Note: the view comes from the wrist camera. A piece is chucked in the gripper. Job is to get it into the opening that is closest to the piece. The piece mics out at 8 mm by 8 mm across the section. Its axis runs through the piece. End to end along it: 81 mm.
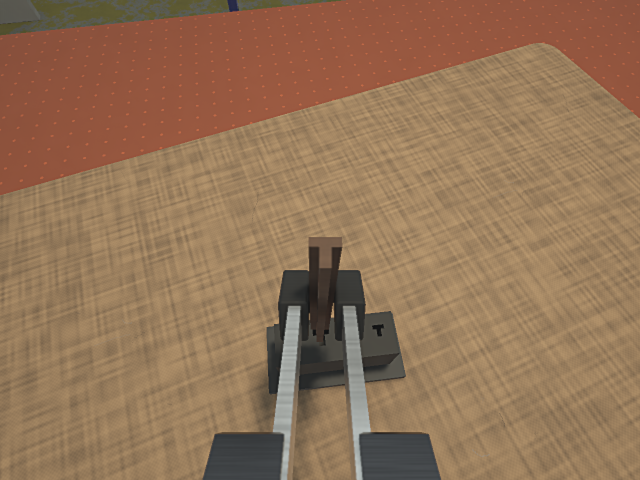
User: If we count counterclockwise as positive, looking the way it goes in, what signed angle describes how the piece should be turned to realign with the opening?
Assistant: 7°
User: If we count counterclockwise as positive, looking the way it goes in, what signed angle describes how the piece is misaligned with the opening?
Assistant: -7°
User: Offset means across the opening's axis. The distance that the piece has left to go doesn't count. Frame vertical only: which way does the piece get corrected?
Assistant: Toward the top
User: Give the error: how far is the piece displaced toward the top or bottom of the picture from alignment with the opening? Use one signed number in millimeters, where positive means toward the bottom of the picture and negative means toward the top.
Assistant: +5 mm
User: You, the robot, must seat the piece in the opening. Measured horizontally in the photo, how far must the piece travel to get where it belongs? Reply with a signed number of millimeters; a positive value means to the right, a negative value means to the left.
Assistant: +1 mm
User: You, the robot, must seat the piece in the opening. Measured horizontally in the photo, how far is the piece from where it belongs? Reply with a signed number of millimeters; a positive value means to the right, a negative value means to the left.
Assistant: -1 mm
